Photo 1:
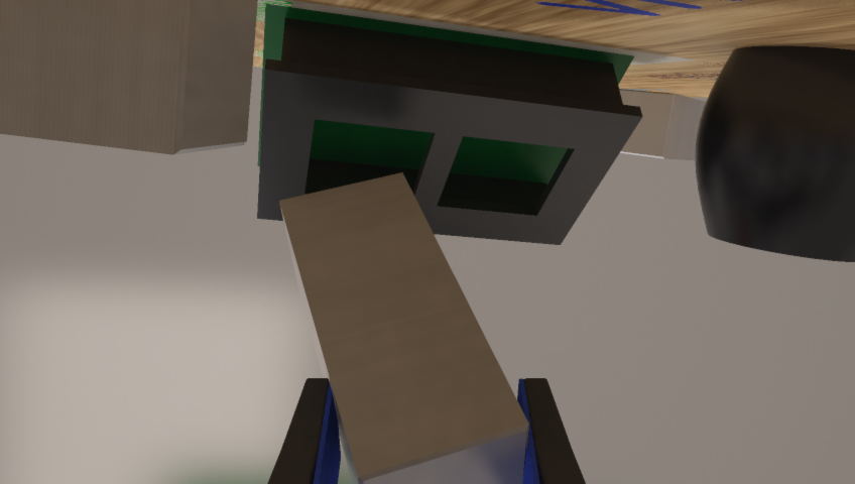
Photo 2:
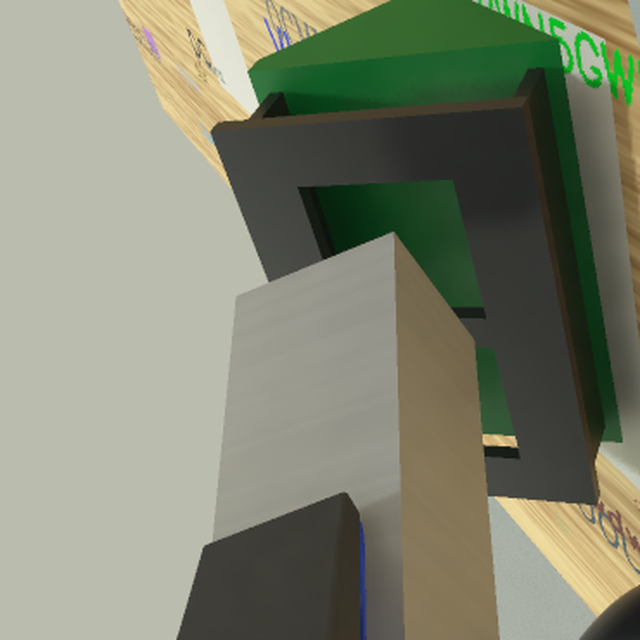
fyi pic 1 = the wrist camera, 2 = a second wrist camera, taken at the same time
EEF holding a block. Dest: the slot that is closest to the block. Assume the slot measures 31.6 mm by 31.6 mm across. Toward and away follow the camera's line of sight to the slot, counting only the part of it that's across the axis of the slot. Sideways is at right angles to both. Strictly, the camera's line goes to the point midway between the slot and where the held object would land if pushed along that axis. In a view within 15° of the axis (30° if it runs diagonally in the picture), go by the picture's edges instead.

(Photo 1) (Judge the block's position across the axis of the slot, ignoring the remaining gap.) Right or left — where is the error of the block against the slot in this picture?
Left

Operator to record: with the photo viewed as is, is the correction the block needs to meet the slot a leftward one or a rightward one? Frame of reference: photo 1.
Rightward

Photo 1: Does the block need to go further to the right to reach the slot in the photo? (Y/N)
Y

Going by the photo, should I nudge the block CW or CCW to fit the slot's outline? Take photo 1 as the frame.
Nudge it 12° CW.

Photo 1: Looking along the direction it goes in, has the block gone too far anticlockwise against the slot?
Yes

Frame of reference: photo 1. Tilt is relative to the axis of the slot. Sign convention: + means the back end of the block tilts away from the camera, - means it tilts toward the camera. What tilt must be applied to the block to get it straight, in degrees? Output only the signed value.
+16

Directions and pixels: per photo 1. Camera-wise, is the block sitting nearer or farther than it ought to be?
nearer

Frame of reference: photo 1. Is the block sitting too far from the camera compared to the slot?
No

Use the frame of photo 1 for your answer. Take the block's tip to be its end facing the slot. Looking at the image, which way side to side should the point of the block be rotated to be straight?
Right
